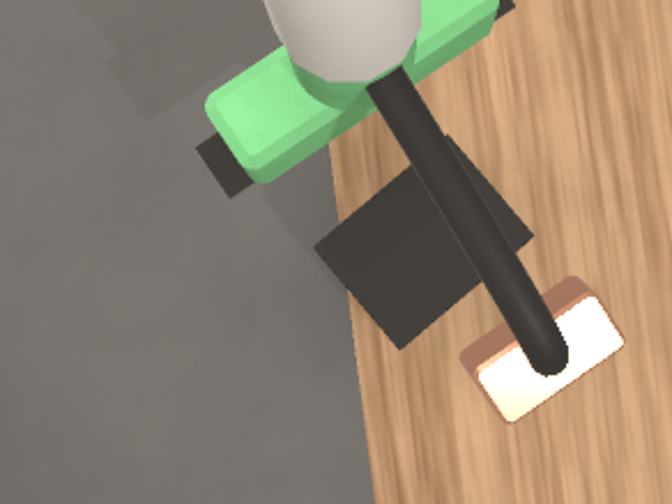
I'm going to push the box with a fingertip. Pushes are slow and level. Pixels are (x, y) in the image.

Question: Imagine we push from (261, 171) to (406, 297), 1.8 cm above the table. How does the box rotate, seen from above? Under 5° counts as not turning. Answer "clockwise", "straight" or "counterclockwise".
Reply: counterclockwise
